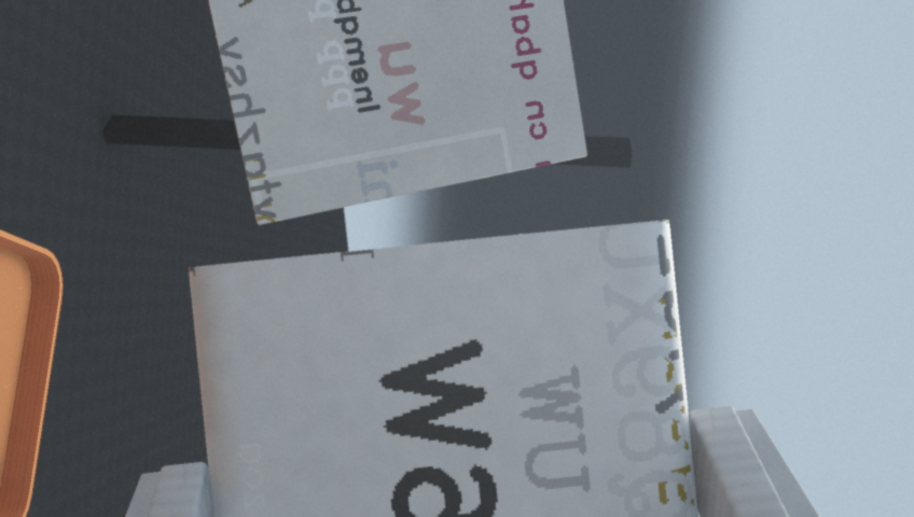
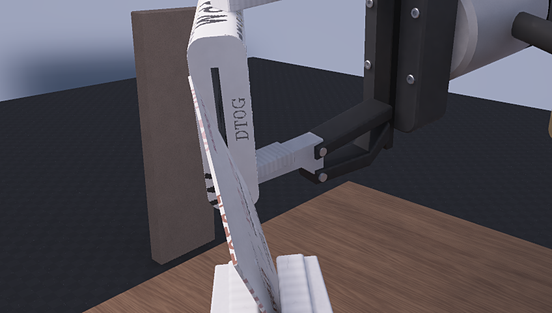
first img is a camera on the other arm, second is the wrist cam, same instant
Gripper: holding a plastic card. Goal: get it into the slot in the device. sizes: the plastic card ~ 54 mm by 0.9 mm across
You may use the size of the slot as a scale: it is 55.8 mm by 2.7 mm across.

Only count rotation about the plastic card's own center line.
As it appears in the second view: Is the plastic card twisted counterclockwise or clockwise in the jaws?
counterclockwise

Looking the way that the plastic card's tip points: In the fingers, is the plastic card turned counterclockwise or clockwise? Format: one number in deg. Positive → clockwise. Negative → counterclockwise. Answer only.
-17

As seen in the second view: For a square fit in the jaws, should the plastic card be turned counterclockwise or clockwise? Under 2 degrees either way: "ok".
clockwise

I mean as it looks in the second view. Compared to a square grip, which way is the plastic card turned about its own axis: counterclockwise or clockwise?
counterclockwise
